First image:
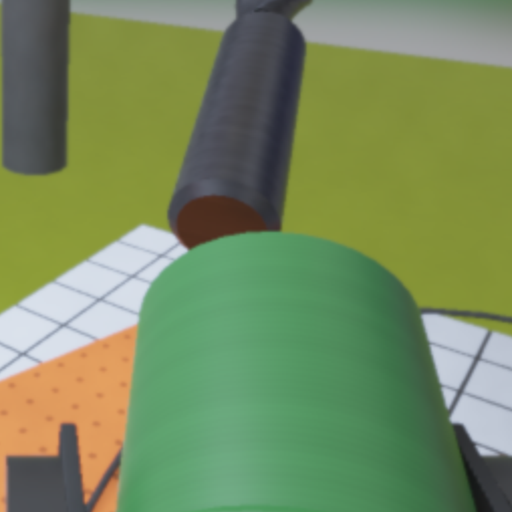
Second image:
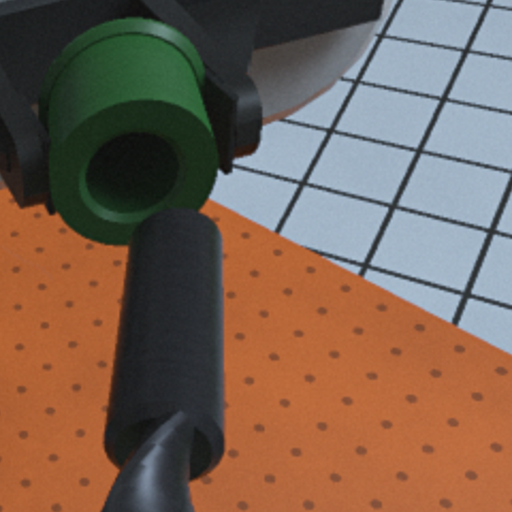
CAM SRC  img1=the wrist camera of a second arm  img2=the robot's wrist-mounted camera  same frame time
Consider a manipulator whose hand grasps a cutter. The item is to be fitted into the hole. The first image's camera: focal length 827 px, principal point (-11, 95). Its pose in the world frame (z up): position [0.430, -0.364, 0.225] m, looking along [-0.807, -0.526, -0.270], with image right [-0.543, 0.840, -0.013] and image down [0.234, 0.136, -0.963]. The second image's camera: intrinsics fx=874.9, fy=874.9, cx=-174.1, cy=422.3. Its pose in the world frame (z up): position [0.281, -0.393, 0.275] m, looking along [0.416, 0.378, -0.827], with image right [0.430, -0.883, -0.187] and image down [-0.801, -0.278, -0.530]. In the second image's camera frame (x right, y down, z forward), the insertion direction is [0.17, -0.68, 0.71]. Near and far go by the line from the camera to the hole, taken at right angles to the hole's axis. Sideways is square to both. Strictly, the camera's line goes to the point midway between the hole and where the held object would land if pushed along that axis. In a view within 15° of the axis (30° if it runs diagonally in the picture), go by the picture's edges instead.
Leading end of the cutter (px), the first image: (221, 230)
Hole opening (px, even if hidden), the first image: (275, 338)
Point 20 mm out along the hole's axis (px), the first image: (264, 183)
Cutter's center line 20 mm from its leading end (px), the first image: (247, 115)
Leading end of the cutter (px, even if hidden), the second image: (175, 242)
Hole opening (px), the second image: (132, 177)
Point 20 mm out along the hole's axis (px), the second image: (145, 261)
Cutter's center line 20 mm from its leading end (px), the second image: (168, 342)
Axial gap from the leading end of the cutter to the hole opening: 14 mm
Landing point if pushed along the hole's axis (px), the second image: (163, 185)
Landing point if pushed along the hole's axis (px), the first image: (220, 344)
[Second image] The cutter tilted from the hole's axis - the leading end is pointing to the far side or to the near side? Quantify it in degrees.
3° to the far side
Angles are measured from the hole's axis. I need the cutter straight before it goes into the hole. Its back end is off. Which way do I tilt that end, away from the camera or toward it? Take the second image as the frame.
Away from the camera.
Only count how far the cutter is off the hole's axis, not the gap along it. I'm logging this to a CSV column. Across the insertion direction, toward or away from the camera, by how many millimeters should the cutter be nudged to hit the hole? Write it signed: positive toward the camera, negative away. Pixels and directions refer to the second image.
2
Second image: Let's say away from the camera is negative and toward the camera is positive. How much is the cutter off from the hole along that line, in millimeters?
-2 mm
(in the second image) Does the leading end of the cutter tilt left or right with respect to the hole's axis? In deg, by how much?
7° right
